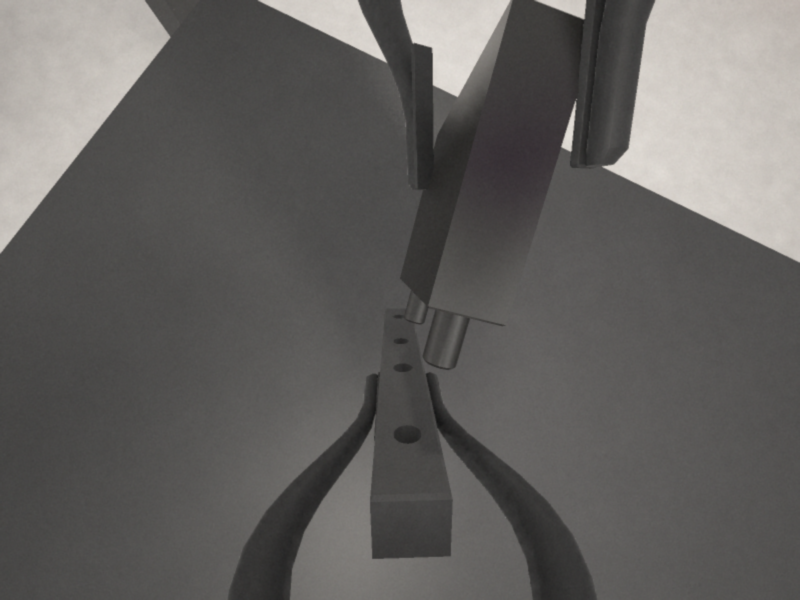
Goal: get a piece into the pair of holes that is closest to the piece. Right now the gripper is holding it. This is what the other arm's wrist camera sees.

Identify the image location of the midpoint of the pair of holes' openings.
(404, 394)
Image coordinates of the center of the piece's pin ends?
(423, 337)
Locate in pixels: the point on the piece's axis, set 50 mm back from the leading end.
(477, 140)
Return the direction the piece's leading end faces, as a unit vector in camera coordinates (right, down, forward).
[-0.25, 0.96, 0.12]
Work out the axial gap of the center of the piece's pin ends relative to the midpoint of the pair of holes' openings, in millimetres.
25.1 mm
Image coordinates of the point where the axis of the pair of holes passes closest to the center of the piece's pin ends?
(403, 320)
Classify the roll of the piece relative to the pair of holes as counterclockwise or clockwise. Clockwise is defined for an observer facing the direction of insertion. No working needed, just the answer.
Counterclockwise
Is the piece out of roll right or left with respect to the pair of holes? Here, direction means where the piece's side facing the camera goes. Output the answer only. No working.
Right
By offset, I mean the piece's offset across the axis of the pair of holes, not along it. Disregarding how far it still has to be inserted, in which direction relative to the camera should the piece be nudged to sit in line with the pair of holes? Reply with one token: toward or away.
away
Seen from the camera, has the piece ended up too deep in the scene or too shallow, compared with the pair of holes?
Too shallow
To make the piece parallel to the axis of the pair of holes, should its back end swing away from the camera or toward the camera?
Toward
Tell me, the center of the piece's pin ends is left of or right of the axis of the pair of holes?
Right
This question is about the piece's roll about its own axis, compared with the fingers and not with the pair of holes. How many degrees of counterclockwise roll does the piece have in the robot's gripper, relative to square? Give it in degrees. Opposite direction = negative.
-27
